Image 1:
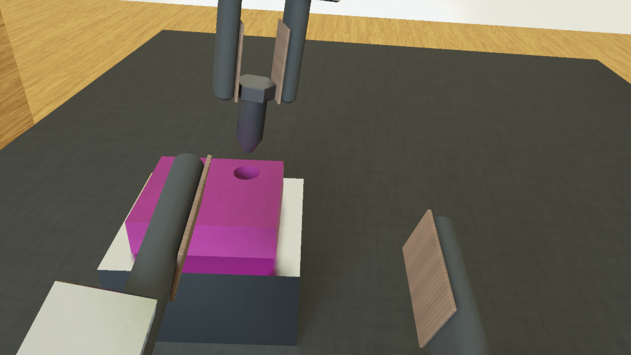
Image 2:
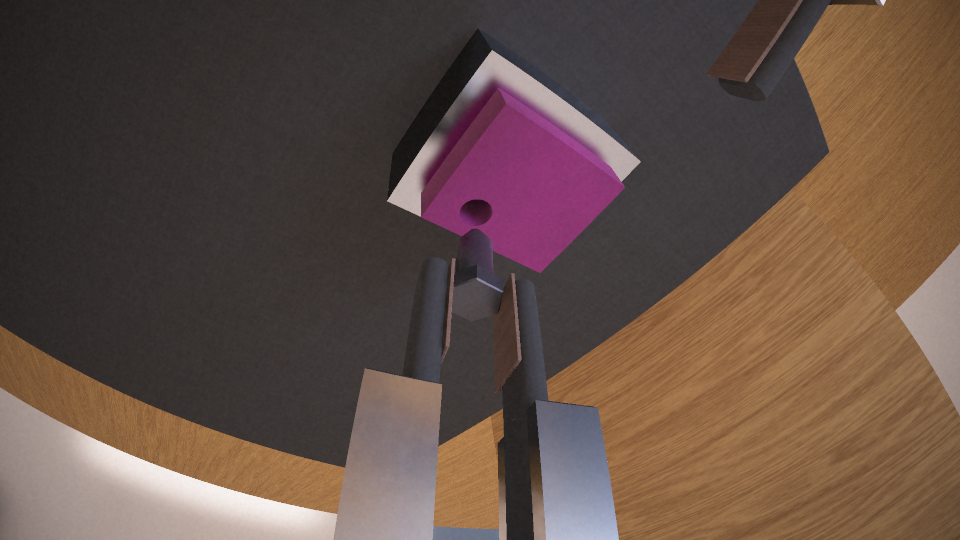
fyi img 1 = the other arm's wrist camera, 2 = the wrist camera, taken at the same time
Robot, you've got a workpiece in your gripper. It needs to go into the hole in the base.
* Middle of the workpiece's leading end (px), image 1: [247, 150]
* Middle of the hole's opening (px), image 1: [246, 172]
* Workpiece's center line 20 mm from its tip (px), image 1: [251, 117]
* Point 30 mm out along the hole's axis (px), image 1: [244, 123]
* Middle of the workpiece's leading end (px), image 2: [475, 233]
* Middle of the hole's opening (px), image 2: [476, 212]
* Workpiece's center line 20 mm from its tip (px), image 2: [474, 264]
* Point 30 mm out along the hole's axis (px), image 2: [484, 258]
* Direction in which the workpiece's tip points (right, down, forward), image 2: [0.01, -0.65, 0.76]
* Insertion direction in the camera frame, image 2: [-0.11, -0.68, 0.73]
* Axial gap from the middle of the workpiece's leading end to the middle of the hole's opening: 13 mm
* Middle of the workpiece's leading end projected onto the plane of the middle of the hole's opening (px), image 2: [471, 215]
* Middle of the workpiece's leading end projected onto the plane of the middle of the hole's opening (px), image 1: [248, 170]
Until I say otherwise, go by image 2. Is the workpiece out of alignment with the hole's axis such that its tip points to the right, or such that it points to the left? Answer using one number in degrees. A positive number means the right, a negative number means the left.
+6
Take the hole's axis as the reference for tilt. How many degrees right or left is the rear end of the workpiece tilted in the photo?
6° left.
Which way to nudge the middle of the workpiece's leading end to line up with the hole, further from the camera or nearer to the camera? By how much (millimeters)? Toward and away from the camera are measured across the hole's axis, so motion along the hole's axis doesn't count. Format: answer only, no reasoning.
1 mm nearer
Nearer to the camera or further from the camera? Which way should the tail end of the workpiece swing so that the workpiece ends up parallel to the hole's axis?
Further
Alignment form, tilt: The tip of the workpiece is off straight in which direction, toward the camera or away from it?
The tip is off straight by 3° away from the camera.
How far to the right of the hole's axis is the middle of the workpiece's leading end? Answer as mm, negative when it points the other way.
-2
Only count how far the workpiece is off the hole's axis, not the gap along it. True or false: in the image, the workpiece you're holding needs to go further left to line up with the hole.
False
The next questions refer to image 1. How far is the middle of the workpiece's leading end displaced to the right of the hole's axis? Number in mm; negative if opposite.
+1
